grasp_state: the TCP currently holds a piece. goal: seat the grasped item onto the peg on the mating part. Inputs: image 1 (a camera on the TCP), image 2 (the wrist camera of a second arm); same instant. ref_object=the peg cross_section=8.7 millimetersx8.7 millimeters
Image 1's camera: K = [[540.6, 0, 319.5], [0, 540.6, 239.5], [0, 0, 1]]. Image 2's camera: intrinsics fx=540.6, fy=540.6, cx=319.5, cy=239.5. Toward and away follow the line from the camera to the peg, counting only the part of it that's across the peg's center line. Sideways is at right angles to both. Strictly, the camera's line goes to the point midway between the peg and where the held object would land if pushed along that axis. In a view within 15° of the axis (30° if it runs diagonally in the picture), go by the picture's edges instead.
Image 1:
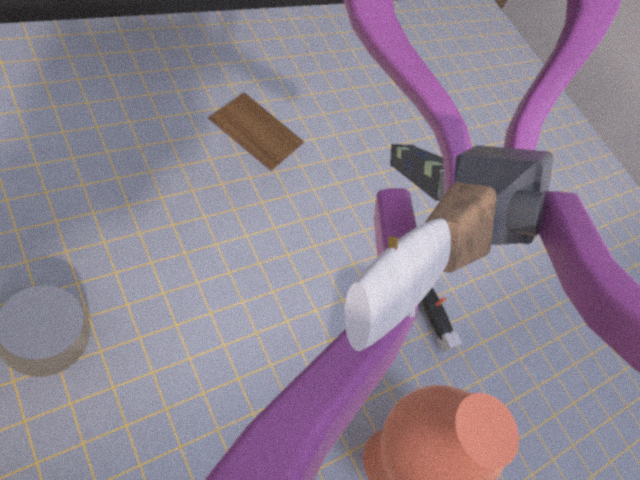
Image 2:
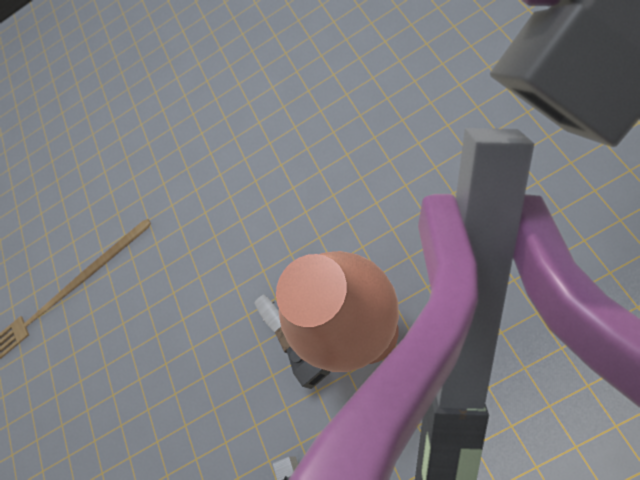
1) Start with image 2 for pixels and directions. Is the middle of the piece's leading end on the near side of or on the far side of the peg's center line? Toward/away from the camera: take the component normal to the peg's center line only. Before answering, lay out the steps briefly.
Image 2: leading end at [547, 108], peg at [498, 135]
Image 1: leading end at [507, 186], peg at [512, 219]
Let g be the gap along the axis, d the offset away from image 2's camera, and s the offset to the right in image 2
s ≈ 6.2 mm
In image 2 it looks 4.2 mm out along the axis: 0.97 g + 0.24 d - 0.01 s = 4.2
In image 1 it looks -5.1 mm across the axis (down is positive): 0.99 d + 0.17 s = -5.1
Solving: g = 5.9 mm, d = -6.2 mm
Answer: near side
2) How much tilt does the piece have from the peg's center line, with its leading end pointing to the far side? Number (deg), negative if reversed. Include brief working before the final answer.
If it were straight, the piece would be seen about 79° from end-on
It's seen about 97° from end-on
Its rear end leans 97 - 79 = 18° to the far side, so its leading end points to the near side
Answer: -18
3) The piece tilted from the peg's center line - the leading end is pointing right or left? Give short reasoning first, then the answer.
Leading end at [547, 108]
10 mm back along its center line: [596, 45]
If it were straight, that would be at [561, 32]
The difference has a component of 38.2 px right
At about 8.12 px/mm, that's 38.2 / 8.12 = 4.7 mm
Its rear end leans asin(4.7 / 10) = 28° that way, so its leading end points left
Answer: left
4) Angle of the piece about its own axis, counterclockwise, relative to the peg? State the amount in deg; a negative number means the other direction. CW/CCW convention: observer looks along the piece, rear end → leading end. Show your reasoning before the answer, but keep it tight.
Across its leading end, its midline runs from [503, 76] to [589, 140]
Matched to the peg, that would run from [503, 76] to [589, 140]
So it's rolled about 0°
Answer: 0
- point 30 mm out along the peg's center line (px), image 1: [576, 255]
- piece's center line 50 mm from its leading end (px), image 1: [411, 270]
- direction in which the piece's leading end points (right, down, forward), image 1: [0.53, -0.30, 0.79]
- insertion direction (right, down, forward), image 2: [-0.01, 0.90, 0.43]
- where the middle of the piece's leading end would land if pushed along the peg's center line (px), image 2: [539, 150]
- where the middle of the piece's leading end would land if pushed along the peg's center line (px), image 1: [498, 182]
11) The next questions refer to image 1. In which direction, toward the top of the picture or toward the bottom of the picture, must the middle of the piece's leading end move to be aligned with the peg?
down
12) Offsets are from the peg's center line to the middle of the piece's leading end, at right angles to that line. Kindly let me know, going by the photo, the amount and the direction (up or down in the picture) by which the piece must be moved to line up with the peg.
Down, 5.5 mm
